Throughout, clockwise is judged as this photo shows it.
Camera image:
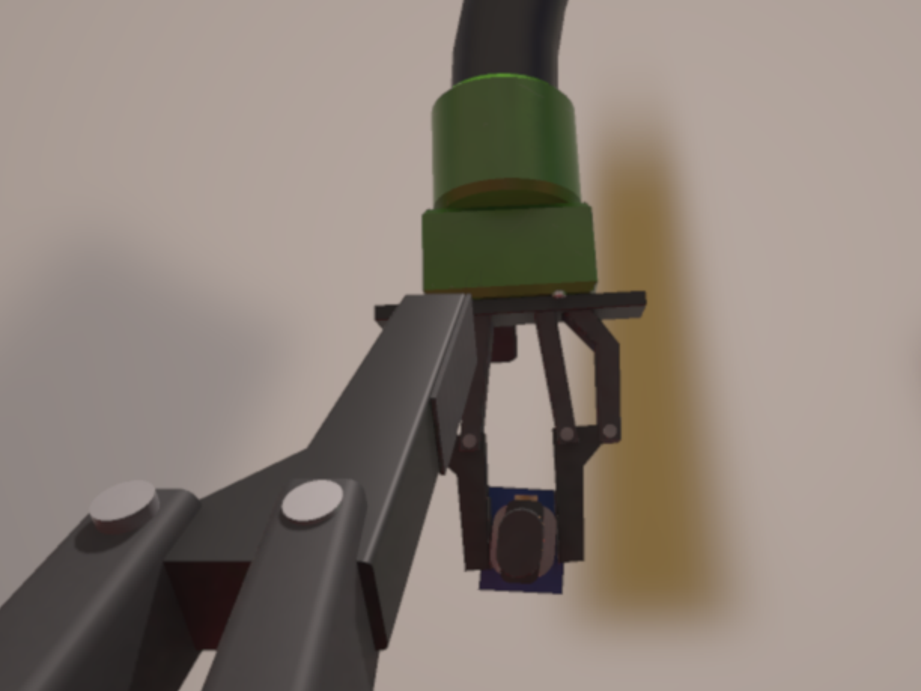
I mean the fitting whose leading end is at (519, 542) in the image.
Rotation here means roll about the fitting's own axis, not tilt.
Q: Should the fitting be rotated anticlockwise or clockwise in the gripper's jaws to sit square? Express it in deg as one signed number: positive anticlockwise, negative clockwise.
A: 8

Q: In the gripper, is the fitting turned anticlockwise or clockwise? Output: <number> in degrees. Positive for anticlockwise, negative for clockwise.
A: -8
